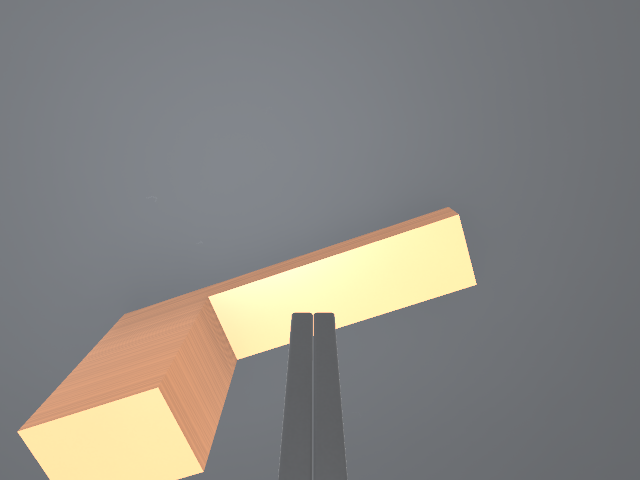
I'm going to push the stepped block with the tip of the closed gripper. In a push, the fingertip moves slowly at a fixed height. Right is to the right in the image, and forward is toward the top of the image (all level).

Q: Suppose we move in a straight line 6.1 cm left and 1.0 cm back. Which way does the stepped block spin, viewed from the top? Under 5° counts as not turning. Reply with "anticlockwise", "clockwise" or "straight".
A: anticlockwise
